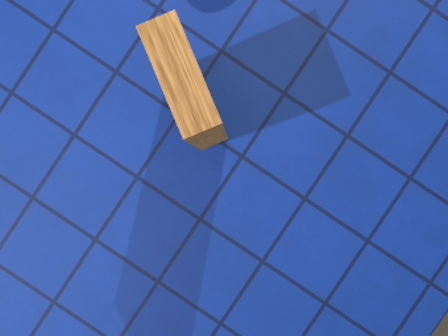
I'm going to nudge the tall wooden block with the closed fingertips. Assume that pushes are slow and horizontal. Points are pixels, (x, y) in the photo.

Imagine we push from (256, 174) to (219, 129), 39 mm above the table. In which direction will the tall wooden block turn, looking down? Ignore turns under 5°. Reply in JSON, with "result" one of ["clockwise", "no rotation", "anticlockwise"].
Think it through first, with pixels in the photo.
In the photo, it goes mostly up.
The center of mass is at (190, 93). Projected to the push's height, it's at (193, 97).
The push's line passes through the center of mass.
Pushing up, through the center of mass, slides it with almost no turn.
Answer: {"result": "no rotation"}
